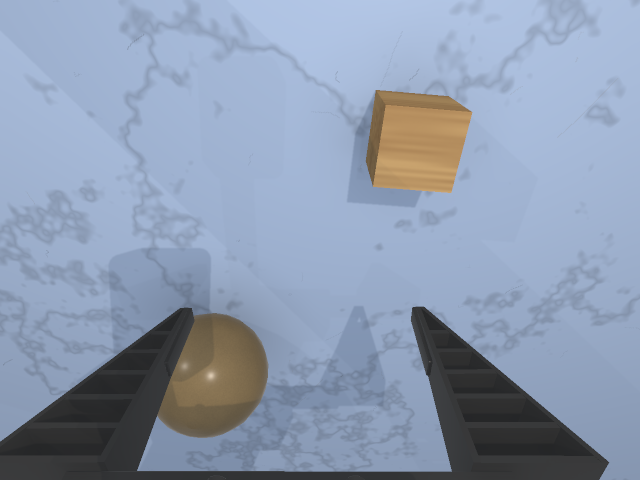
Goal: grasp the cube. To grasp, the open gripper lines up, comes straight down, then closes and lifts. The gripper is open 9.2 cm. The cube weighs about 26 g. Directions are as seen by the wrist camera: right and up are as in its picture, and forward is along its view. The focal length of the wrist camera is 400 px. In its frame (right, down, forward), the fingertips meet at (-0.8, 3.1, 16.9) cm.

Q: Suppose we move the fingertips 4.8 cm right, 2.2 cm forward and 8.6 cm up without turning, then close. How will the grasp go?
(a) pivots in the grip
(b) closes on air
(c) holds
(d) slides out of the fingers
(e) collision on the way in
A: c

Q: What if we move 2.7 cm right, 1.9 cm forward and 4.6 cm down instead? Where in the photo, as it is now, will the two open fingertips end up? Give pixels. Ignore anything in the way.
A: (263, 404) and (459, 404)

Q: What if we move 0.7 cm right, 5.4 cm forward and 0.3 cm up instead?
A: (236, 290) and (402, 289)

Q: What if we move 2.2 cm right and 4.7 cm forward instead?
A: (261, 298) and (432, 297)

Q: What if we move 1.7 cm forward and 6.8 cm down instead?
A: (204, 453) and (403, 453)

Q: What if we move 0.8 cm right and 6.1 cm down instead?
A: (212, 458) and (430, 458)

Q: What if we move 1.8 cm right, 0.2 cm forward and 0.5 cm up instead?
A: (235, 301) and (451, 300)

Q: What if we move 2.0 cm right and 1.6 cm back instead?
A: (231, 322) and (472, 321)

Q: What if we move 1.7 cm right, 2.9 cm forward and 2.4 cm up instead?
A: (246, 255) and (432, 254)
